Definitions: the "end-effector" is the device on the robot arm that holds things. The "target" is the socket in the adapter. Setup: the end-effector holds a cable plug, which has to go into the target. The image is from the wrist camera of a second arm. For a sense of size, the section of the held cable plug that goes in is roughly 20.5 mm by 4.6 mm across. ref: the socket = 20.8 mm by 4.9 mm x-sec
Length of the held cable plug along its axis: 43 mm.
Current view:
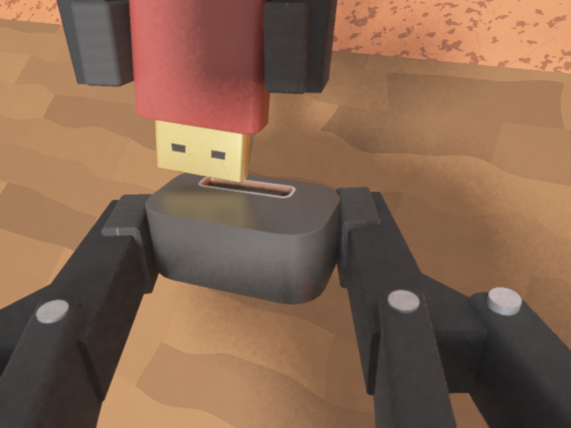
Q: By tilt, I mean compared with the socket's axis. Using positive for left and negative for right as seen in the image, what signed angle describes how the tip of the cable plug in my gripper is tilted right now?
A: 6°
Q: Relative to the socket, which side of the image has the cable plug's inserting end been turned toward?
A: Left
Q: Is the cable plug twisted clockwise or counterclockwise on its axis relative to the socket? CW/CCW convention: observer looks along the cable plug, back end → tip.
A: Counterclockwise
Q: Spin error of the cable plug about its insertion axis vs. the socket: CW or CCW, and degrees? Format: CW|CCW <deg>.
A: CCW 6
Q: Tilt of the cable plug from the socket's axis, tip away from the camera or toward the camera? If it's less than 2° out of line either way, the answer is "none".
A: none
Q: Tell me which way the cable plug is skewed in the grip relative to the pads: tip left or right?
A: Left
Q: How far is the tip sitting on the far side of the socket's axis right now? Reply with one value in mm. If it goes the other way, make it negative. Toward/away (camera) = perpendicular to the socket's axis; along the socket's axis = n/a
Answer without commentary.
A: 4.7
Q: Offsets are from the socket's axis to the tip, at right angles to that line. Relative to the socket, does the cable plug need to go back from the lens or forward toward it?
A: Forward toward the lens, 4.7 mm.
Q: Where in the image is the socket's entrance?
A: [246, 186]
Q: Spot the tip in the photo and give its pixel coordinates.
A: [202, 171]
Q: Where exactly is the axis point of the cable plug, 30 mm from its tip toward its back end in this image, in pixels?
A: [203, 28]
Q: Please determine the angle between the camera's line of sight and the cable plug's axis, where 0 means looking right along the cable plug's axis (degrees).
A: 67°
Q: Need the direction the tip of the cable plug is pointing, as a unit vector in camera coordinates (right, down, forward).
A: [-0.09, 0.87, 0.48]
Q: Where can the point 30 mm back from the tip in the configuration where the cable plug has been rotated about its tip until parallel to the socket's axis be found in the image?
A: [186, 28]
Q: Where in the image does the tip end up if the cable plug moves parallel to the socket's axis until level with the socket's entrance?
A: [203, 180]
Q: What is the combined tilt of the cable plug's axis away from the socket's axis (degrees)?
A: 6°
